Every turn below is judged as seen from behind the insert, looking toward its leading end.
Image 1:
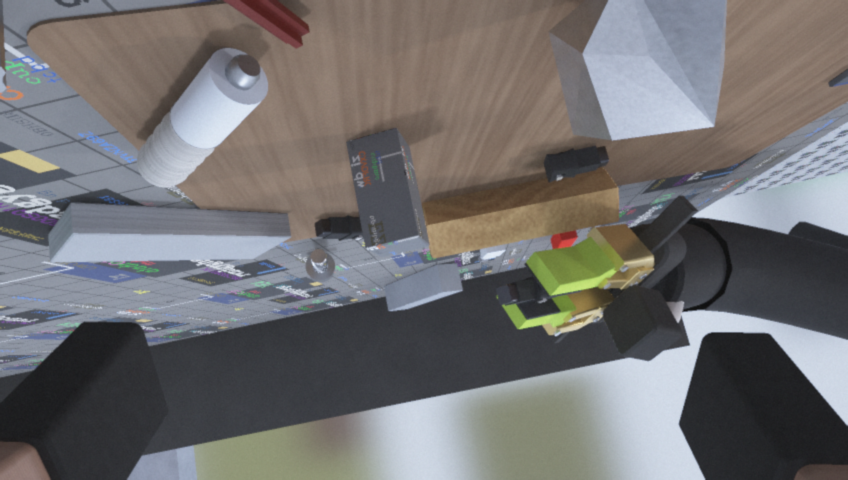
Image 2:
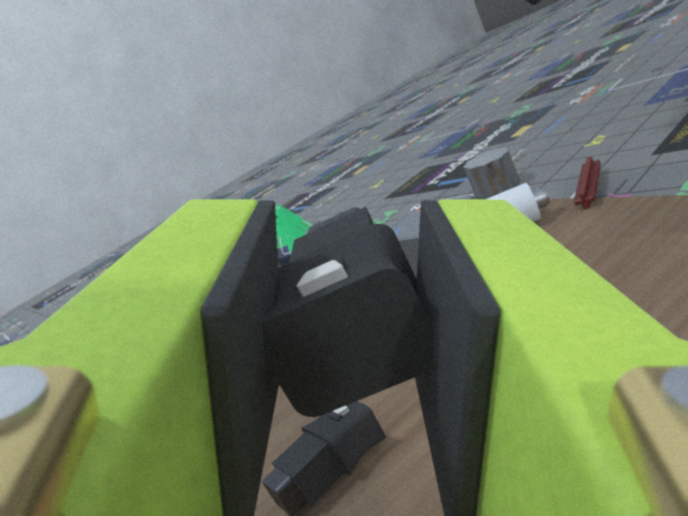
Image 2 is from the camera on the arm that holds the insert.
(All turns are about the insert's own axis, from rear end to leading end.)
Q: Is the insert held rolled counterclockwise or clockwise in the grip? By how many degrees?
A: counterclockwise, 26 deg
